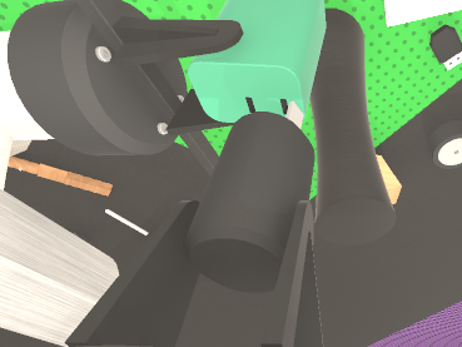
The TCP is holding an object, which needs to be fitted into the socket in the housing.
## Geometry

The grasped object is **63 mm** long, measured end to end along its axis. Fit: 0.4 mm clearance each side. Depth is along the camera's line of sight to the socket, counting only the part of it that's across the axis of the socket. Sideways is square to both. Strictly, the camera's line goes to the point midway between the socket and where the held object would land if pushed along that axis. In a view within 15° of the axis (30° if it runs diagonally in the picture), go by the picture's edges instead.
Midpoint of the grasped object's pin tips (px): (282, 115)
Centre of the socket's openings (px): (267, 106)
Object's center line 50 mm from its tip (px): (253, 224)
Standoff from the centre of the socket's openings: 5.8 mm
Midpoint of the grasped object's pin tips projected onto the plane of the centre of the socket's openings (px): (285, 104)
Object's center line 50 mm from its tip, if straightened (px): (246, 236)
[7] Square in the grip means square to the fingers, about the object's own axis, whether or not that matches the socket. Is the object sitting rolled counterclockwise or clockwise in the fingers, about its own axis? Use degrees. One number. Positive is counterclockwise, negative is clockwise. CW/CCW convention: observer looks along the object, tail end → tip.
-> +28.8
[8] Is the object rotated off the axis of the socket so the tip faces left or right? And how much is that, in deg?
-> Left, 0.6 degrees
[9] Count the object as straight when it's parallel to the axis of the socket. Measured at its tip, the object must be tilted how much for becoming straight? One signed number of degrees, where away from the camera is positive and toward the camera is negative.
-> -8.0°
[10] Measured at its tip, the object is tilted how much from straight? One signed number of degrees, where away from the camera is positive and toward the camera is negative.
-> +8.0°
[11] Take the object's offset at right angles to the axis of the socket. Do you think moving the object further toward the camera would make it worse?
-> Yes
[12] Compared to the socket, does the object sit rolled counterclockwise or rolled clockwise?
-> Counterclockwise
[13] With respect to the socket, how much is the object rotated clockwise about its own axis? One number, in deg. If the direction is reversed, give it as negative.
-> -28.8
